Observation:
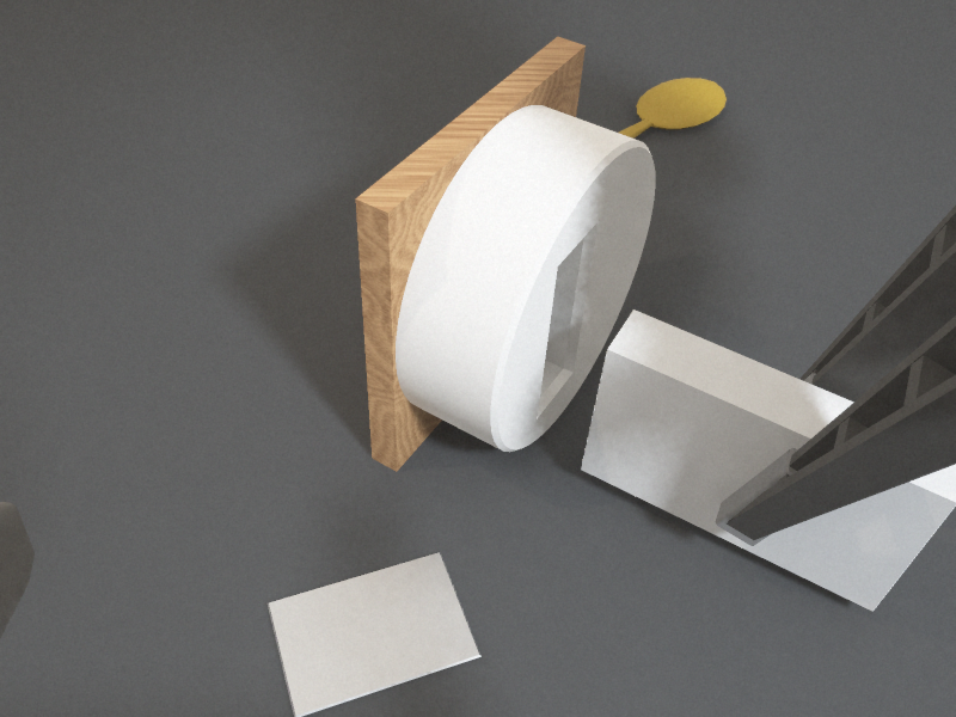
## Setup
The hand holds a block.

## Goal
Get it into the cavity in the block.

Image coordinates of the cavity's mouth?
(566, 325)
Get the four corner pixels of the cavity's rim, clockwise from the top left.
(593, 232), (570, 371), (541, 408), (561, 268)
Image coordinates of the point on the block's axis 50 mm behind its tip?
(822, 492)
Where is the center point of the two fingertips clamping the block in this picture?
(748, 486)
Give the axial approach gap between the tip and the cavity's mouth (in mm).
14.1 mm
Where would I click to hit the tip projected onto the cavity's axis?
(622, 350)
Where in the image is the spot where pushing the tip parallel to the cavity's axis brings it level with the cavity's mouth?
(550, 368)
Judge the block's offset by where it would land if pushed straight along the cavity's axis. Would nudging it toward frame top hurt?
No
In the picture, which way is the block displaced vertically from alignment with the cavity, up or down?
Down
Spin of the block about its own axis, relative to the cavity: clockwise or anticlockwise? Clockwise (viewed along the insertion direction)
Anticlockwise
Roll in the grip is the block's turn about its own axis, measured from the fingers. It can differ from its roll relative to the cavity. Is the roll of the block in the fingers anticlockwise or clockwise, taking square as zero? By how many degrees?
Clockwise, 1°
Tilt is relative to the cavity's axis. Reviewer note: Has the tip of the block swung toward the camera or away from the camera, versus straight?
The tip has swung 3° toward the camera.
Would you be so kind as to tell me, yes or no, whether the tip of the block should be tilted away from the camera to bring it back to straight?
Yes
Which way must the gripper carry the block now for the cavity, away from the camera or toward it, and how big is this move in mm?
Toward the camera, 3.2 mm.
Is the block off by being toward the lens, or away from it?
Away from the lens, 3.2 mm.
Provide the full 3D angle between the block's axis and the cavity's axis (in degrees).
3°
